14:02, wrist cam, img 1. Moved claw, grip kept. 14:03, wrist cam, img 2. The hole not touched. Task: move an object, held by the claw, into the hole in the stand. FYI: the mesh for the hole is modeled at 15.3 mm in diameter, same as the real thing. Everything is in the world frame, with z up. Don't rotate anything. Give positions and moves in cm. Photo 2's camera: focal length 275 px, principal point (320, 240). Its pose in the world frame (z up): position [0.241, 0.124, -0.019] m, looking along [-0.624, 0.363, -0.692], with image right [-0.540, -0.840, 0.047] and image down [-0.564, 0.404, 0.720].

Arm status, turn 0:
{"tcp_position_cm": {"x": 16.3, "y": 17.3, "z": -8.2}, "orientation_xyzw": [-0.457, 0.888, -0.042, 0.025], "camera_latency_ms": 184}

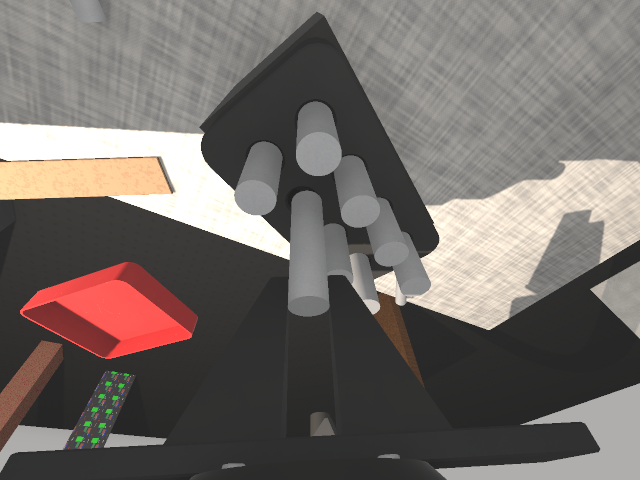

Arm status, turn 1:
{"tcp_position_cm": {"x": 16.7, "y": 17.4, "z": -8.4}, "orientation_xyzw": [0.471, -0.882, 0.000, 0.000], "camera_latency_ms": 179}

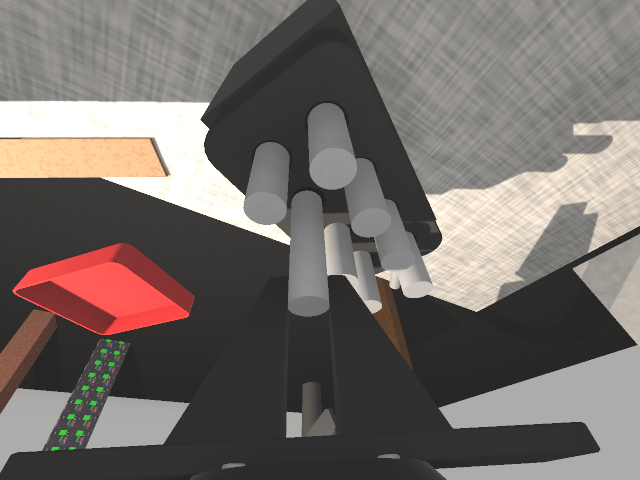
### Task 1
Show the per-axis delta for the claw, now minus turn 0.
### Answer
{"x": 0.4, "y": 0.1, "z": -0.2}
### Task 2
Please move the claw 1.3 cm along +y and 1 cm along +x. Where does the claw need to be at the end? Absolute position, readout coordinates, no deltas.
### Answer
{"x": 17.7, "y": 18.7, "z": -8.4}
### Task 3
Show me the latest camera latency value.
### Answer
179 ms
